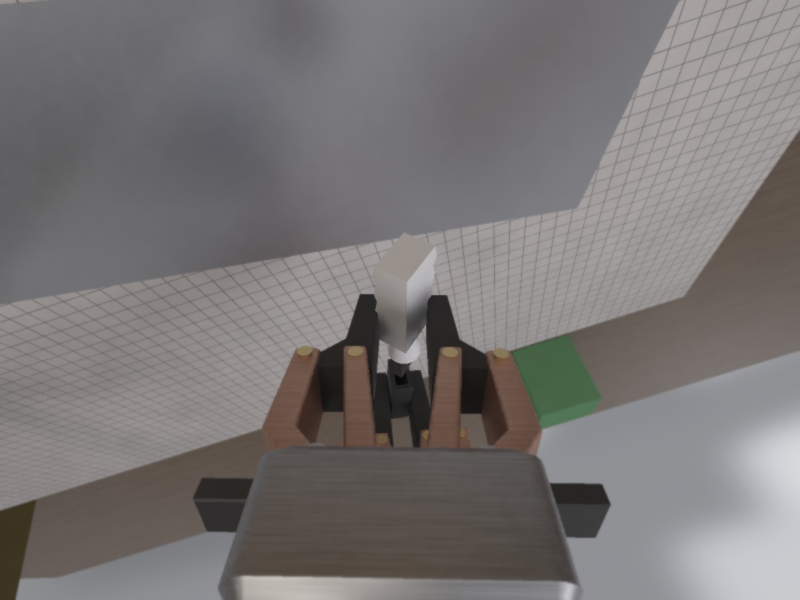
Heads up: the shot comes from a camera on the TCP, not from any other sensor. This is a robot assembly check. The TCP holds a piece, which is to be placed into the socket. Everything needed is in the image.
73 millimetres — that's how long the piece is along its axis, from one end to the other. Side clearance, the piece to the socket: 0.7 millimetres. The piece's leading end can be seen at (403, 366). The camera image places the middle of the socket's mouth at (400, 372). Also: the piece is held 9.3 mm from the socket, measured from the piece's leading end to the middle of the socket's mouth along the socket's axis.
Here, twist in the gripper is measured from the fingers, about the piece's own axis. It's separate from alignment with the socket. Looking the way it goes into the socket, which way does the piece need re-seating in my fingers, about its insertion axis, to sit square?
Counterclockwise
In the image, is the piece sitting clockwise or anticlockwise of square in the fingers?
clockwise
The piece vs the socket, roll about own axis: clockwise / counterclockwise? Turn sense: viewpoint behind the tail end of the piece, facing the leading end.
Clockwise
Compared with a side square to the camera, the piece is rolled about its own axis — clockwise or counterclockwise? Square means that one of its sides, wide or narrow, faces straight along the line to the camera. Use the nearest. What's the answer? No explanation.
Clockwise
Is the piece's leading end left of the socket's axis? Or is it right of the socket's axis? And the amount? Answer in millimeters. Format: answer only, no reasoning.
Right, 1.4 mm
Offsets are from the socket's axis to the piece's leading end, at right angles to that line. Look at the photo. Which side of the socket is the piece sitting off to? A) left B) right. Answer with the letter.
B
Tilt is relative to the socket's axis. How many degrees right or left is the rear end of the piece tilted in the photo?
3° left.
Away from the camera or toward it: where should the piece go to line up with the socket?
Away from it
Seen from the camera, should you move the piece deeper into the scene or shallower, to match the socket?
Deeper
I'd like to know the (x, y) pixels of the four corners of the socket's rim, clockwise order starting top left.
(392, 362), (403, 360), (408, 384), (396, 385)
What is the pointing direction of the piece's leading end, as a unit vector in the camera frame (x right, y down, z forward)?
[0.00, 0.61, 0.80]
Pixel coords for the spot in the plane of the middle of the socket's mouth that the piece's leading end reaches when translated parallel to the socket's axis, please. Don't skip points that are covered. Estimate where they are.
(402, 376)
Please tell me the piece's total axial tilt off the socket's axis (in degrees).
3°
